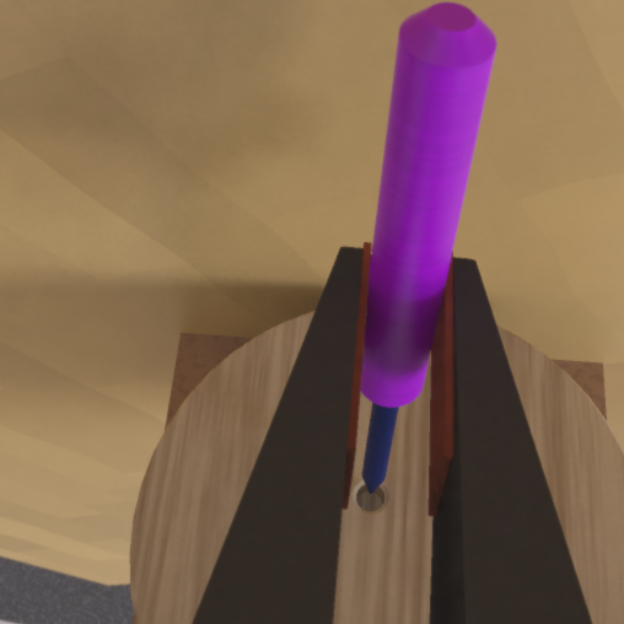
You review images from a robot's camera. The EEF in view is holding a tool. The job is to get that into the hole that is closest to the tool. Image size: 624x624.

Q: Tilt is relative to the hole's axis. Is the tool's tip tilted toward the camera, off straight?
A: Yes.
